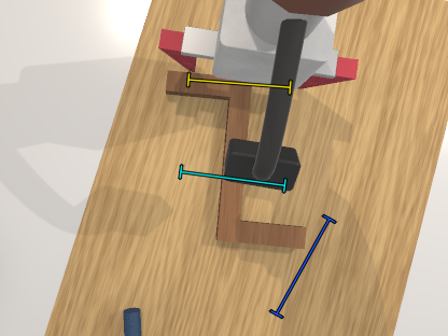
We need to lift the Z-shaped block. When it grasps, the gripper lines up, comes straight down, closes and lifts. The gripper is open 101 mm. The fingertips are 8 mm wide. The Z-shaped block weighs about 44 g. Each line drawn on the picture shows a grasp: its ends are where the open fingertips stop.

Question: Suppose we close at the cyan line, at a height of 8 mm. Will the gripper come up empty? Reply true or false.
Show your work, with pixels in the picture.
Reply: Open fingertips: (180, 171) and (284, 185)
Way in: clear.
The fingers overlap it by 5 mm from their tips.
Width at the pads: 19 mm
Once gripped, the pads press on it head-on.
Weight: about 44 g
Center of mass: (234, 158), 19 mm horizontally from the middle of where it's gripped
The pads can hold that.
Answer: false
